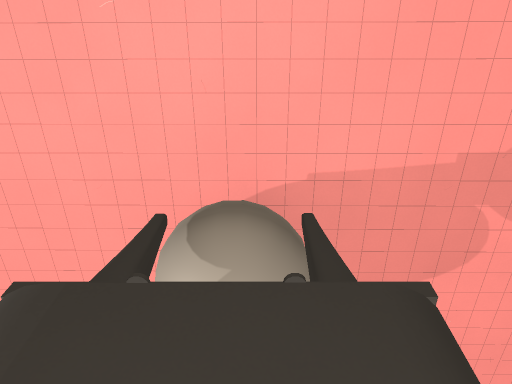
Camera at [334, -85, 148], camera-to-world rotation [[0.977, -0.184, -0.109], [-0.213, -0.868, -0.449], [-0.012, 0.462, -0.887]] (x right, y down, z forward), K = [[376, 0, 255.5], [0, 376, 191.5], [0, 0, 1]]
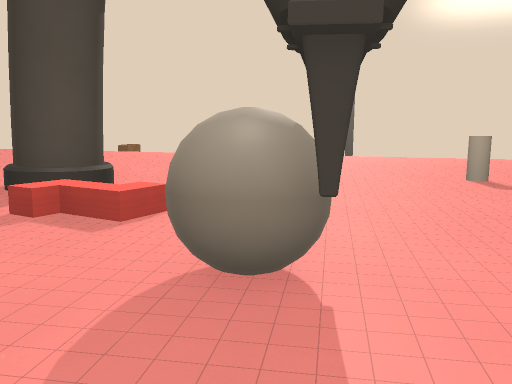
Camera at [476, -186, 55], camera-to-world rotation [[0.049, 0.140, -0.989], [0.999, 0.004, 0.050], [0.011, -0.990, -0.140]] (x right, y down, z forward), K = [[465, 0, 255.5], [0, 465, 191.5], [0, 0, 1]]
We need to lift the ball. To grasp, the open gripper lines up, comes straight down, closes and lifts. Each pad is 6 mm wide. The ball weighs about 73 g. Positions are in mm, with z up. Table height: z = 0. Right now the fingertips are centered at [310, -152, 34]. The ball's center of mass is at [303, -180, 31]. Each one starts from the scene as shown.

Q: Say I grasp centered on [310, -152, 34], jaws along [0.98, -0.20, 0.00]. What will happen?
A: It slips out as the fingers close.

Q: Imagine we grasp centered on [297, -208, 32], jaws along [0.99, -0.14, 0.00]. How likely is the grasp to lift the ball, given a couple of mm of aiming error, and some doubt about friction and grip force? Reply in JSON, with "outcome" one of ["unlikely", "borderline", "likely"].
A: {"outcome": "unlikely"}

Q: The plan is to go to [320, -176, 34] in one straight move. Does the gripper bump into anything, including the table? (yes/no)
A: yes
